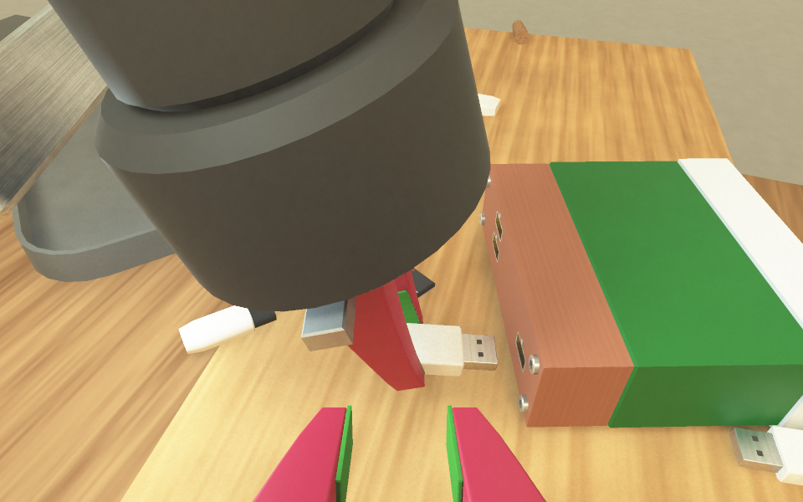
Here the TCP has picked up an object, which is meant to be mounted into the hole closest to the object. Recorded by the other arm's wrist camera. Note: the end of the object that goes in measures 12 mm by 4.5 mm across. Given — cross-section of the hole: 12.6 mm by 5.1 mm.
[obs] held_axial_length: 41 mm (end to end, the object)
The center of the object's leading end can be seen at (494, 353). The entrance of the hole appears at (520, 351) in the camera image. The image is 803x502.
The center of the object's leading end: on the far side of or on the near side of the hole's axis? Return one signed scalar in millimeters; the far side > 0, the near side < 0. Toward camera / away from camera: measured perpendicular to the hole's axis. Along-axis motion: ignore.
1.0
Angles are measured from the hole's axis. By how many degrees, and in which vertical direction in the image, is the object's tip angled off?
4° down
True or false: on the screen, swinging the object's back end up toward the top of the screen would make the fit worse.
True
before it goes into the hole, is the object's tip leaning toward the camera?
no
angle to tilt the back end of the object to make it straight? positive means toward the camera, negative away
-3°
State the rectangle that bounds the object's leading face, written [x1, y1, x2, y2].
[491, 335, 498, 371]
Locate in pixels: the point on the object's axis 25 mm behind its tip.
(424, 348)
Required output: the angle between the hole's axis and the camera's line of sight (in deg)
77 degrees
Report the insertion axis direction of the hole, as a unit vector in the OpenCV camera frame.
[1.00, -0.01, 0.02]
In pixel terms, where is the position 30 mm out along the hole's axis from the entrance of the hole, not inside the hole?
(434, 352)
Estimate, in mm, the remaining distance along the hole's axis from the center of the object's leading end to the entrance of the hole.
8.9 mm
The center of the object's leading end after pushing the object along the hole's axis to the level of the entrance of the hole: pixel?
(519, 352)
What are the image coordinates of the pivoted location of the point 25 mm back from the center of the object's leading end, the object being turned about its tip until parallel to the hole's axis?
(423, 354)
